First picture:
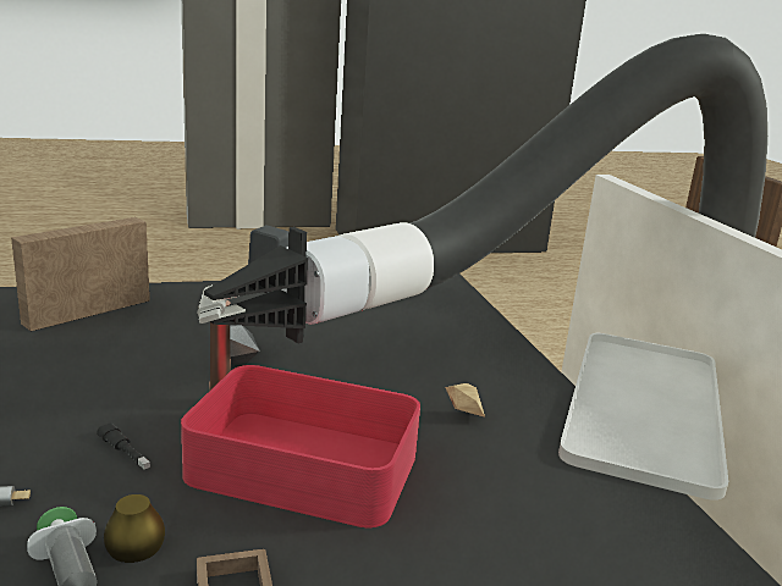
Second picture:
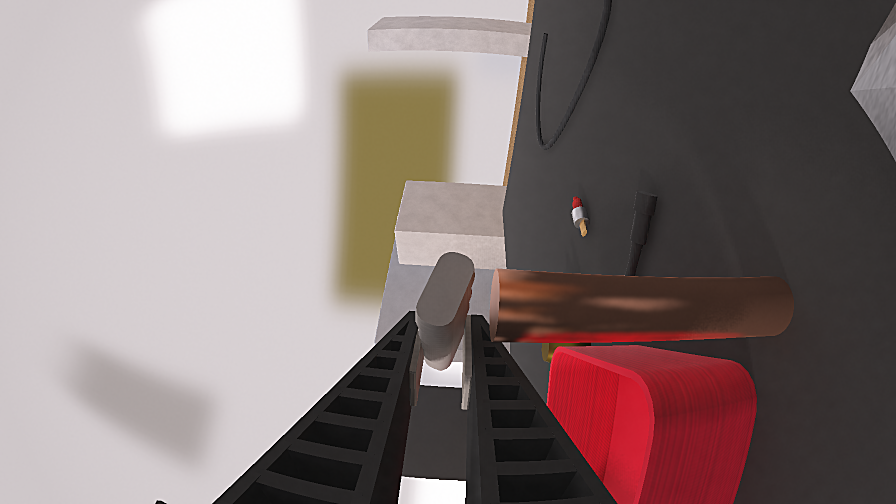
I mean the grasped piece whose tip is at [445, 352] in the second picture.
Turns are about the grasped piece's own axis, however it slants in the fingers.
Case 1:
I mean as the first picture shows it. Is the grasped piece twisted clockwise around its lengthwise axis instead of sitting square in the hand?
no

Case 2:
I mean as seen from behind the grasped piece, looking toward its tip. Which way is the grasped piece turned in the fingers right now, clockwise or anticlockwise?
clockwise

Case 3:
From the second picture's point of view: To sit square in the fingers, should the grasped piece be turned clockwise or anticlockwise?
anticlockwise
